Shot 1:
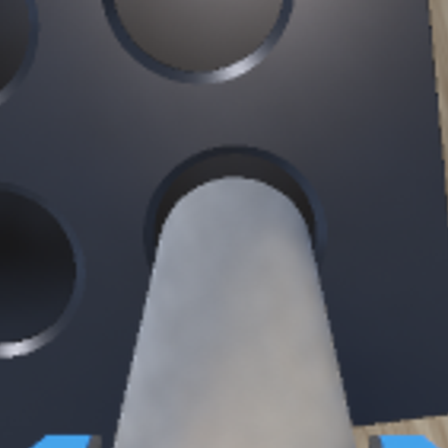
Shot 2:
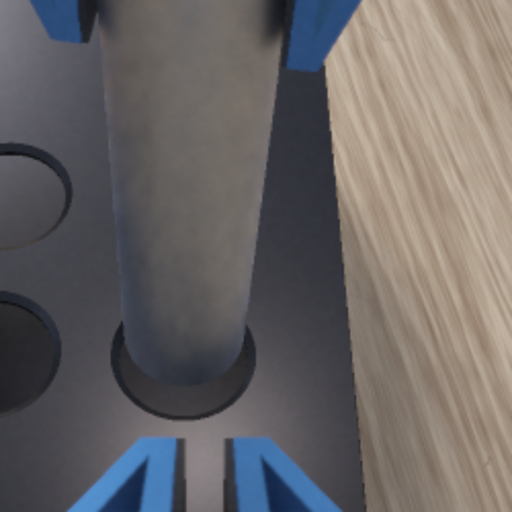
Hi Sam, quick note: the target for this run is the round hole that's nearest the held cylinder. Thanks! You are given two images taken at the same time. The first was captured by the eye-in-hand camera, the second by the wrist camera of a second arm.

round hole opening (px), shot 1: [235, 236]
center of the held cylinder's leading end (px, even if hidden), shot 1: [235, 249]
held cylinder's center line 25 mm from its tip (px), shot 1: [235, 290]
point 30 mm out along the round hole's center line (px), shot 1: [235, 282]
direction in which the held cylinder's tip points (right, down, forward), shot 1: [0.00, -0.29, 0.96]
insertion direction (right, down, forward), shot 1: [0.00, -0.29, 0.96]
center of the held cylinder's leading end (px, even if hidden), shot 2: [184, 336]
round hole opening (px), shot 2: [183, 354]
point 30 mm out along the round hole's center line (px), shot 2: [185, 291]
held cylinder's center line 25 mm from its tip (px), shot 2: [185, 281]
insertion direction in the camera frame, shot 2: [-0.03, 0.50, 0.86]
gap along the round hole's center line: 9.3 mm
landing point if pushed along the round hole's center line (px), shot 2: [183, 354]
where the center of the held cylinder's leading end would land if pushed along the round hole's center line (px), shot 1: [235, 236]
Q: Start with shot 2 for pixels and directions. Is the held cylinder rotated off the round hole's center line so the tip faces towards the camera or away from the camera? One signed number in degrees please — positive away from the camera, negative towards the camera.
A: 0
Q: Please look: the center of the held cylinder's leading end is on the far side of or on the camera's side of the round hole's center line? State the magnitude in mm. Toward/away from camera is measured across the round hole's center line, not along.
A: 0.0 mm
